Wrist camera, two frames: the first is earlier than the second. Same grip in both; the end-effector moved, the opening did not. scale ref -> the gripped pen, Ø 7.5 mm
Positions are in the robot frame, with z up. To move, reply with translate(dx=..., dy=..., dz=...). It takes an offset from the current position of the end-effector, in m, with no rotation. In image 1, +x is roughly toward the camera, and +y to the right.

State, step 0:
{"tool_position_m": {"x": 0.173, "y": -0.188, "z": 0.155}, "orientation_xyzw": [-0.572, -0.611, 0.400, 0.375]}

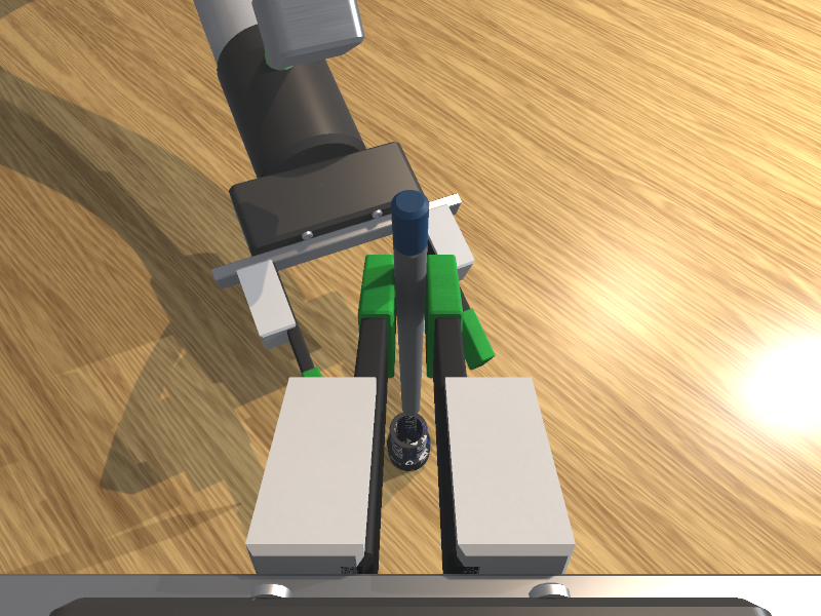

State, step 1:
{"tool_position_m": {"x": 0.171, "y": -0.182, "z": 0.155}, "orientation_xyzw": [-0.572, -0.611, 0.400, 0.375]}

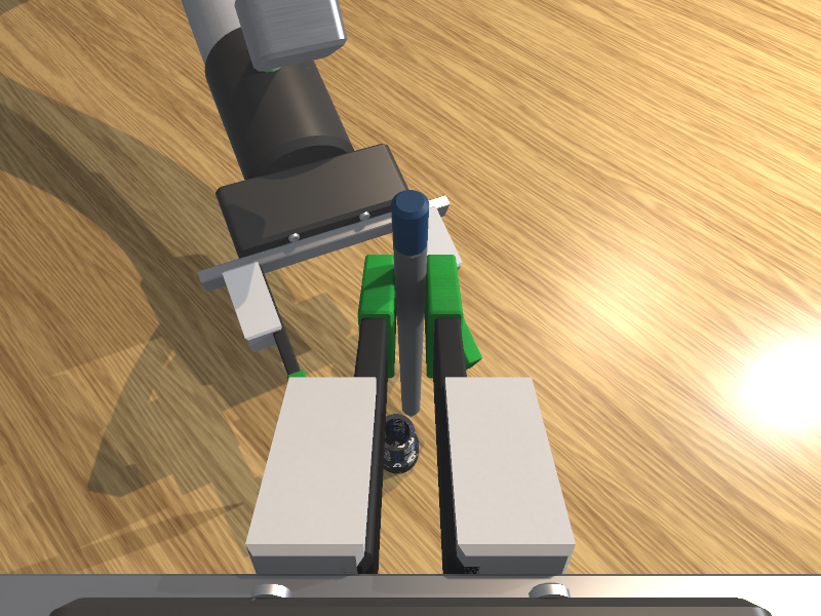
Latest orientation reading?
[-0.572, -0.611, 0.400, 0.375]
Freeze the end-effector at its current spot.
translate(dx=0.000, dy=0.000, dz=0.000)
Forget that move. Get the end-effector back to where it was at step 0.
translate(dx=0.002, dy=-0.006, dz=0.000)
